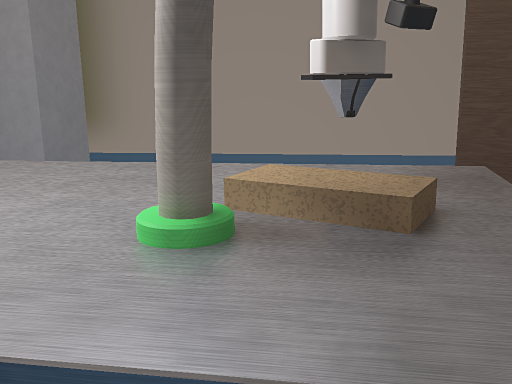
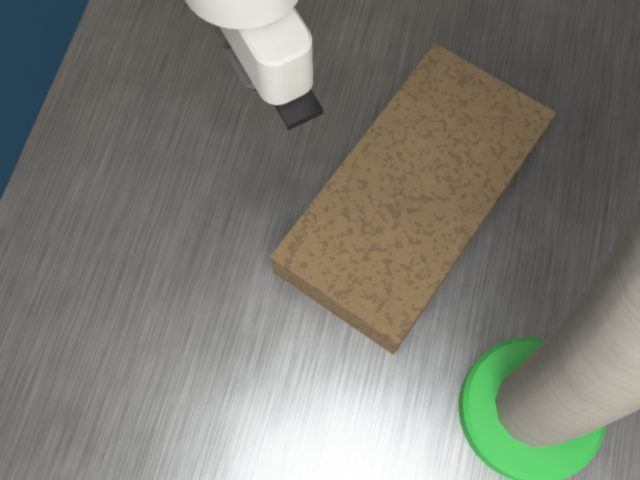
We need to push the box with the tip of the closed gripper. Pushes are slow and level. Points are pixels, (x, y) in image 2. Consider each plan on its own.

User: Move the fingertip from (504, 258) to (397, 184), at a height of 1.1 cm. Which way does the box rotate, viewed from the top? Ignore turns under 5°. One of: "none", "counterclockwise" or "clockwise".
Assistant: none

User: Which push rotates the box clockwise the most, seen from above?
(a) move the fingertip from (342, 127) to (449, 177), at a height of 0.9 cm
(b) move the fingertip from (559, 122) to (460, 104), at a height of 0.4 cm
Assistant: (a)

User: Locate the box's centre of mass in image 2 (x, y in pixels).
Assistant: (415, 192)

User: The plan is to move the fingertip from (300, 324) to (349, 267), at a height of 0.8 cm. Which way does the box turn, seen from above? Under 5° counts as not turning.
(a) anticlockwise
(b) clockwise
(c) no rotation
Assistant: c

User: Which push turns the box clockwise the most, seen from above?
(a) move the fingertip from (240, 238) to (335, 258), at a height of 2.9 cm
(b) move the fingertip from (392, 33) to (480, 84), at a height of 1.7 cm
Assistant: (b)

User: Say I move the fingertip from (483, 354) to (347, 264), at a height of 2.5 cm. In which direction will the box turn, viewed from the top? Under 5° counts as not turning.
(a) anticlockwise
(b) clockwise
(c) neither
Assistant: b
